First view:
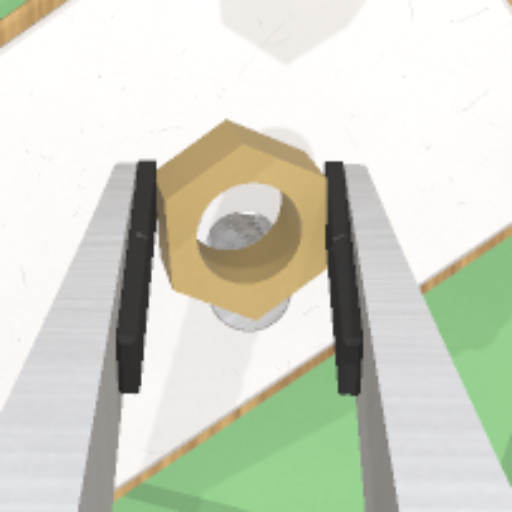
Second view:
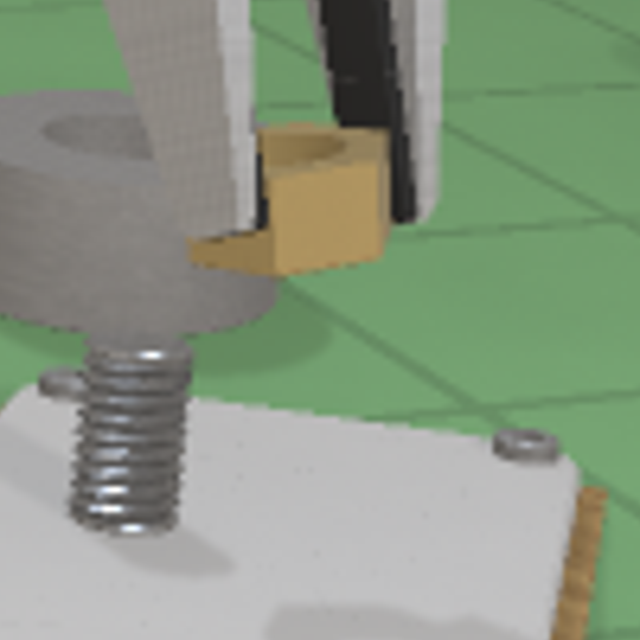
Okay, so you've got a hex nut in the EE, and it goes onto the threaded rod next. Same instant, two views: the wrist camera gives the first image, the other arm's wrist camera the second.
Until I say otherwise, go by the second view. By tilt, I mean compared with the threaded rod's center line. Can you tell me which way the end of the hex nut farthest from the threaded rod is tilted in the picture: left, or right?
Left
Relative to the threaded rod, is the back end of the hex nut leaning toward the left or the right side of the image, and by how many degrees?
Toward the left side, 10 degrees
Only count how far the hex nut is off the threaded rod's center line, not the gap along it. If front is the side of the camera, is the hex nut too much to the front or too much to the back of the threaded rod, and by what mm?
Too much to the front, 7 mm.
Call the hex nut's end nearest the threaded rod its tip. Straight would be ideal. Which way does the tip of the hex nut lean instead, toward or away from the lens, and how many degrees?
Away from the lens, 4°
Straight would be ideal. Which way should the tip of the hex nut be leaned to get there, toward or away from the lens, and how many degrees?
Toward the lens, 4°
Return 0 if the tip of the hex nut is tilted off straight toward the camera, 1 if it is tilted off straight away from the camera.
1
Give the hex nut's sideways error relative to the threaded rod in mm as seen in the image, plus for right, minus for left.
+12 mm
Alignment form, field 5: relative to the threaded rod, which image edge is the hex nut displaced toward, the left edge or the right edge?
Right edge
